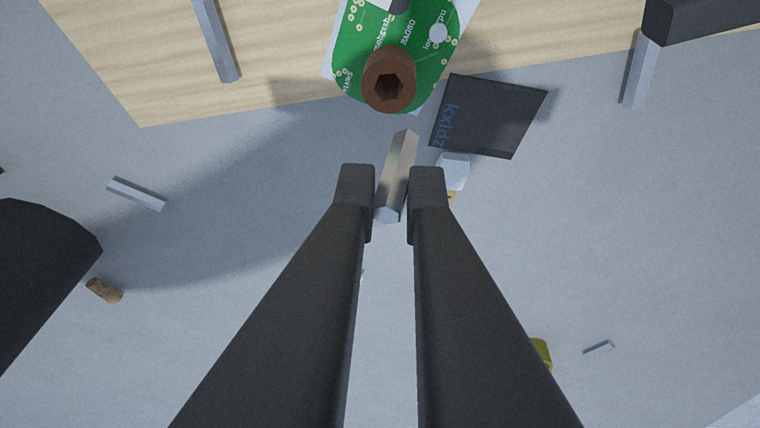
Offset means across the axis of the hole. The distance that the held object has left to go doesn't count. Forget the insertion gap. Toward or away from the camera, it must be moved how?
Toward the camera

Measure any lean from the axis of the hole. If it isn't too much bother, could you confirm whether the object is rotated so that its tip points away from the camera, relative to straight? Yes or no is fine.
No

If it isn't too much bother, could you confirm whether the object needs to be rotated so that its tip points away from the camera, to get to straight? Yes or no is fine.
Yes

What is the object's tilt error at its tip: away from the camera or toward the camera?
The tip is off by 7° toward the camera.

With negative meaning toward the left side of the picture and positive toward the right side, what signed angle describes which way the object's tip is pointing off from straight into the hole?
+9°

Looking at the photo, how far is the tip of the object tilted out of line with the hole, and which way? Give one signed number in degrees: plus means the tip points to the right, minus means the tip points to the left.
9°

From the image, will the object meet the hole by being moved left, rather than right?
Yes

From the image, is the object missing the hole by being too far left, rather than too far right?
No

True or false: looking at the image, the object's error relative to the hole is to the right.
True

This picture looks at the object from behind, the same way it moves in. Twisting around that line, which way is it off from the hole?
Counterclockwise.
